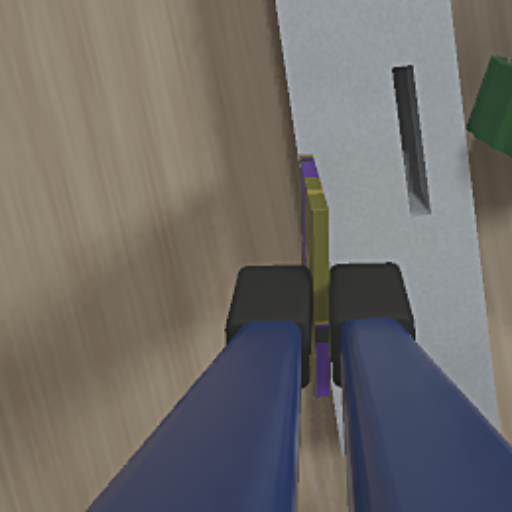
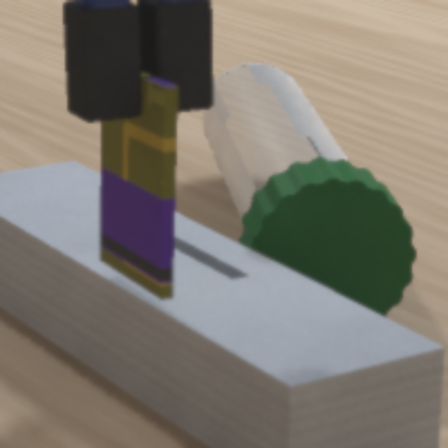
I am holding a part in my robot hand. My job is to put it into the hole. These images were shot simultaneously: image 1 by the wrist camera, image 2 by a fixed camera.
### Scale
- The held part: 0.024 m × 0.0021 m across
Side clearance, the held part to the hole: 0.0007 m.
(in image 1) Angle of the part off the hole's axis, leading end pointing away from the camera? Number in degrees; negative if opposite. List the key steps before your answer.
Leading end at x=307, y=227
30 mm back along its center line: x=320, y=298
If it were straight, that would be at x=306, y=312
The difference has a component of 11.1 px towards the camera
At about 7.5 px/mm, that's 11.1 / 7.5 = 1.5 mm
Its rear end leans asin(1.5 / 30) = 3° that way, so its leading end points away from the camera
Final answer: 3
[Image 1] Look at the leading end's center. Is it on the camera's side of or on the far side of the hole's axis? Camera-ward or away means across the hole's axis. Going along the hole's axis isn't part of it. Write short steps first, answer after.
Image 1: leading end at x=307, y=227, hole at x=411, y=142
Image 2: leading end at x=135, y=279, hole at x=199, y=255
Let g be the gap along the axis, d the offset away from image 1's camera, and s the offset to the right in image 1
s ≈ -19.2 mm
In image 1 it looks 5.5 mm out along the axis: 0.28 g + 0.93 d + 0.23 s = 5.5
In image 2 it looks -3.8 mm out along the axis: 0.94 g - 0.27 d + 0.19 s = -3.8
Solving: g = 2.7 mm, d = 9.9 mm
Final answer: far side
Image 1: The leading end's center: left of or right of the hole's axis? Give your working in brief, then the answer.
Leading end at x=307, y=227, hole at x=411, y=142
Gap along the axis ≈ 2.7 mm
Pushed straight in, it lands at x=307, y=222
Its miss has a component of 117.2 px left
Scale that way ≈ 6.11 px/mm
Offset = 117.2 / 6.11 = 19.2 mm
Final answer: left
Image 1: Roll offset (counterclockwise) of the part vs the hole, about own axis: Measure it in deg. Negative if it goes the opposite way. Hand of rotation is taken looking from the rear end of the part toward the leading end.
-7
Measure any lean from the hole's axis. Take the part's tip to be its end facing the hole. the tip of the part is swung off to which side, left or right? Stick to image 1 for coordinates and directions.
left
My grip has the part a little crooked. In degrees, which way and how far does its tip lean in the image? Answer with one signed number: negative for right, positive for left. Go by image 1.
4°
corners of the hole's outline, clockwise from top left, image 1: x=391, y=67, x=412, y=64, x=431, y=214, x=410, y=217
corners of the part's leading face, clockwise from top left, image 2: x=99, y=261, x=111, y=260, x=173, y=299, x=160, y=300
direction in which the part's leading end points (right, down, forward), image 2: [-0.05, 0.94, 0.33]
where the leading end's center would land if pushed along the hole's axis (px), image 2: x=135, y=295
